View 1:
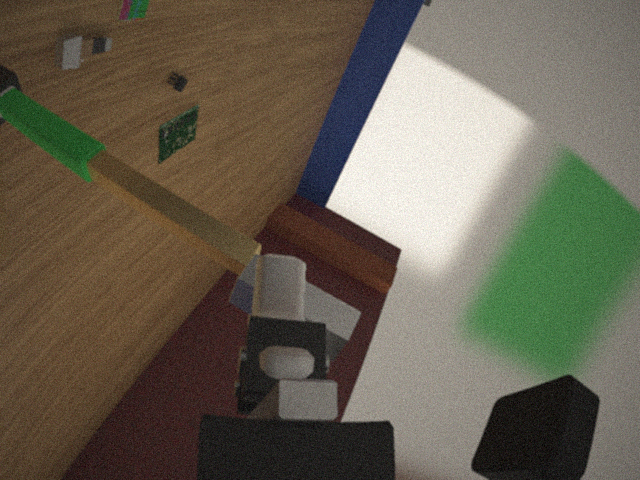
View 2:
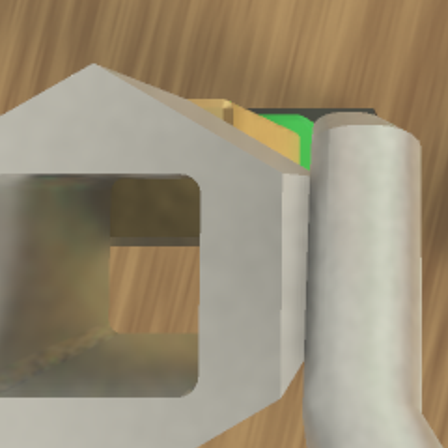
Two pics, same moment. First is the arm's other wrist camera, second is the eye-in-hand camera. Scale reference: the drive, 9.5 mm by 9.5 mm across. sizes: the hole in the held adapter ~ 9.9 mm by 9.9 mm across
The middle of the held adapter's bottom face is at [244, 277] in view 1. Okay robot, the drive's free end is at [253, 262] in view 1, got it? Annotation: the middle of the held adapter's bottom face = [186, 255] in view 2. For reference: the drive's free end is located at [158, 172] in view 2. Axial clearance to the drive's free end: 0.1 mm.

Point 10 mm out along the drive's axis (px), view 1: [279, 277]
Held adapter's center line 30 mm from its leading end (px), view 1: [326, 324]
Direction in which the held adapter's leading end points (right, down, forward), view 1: [-0.87, -0.49, 0.05]
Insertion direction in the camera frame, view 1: [-0.87, -0.49, 0.05]
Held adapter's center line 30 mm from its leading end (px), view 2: [114, 277]
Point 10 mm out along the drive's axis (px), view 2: [136, 170]
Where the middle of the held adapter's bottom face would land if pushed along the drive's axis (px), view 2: [186, 255]
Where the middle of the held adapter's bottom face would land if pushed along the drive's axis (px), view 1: [244, 277]
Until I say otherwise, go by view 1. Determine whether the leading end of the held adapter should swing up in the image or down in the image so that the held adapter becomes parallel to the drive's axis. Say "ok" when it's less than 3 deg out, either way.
ok
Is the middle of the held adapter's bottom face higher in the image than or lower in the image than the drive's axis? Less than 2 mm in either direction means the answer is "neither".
Lower
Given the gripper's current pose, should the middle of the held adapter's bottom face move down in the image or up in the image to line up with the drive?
Up
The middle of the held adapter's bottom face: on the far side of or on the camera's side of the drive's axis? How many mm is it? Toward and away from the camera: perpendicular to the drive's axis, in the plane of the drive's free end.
Camera's side, 0.5 mm
